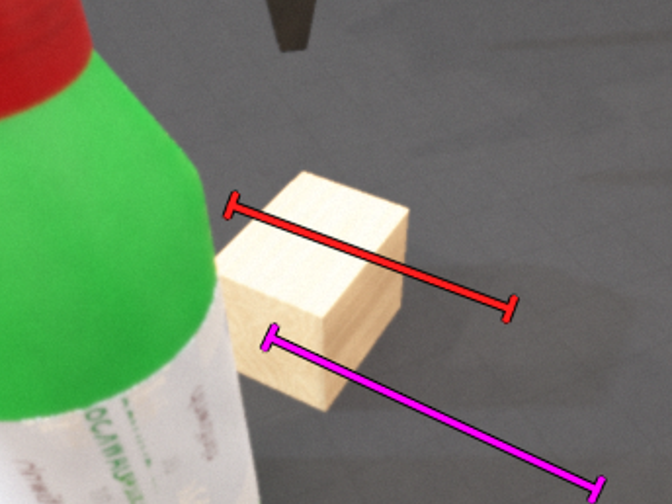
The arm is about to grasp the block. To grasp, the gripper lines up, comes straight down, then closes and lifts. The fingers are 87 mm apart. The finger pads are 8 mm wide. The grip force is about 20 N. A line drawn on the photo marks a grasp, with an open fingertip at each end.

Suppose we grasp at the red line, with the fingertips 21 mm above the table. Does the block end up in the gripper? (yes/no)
yes
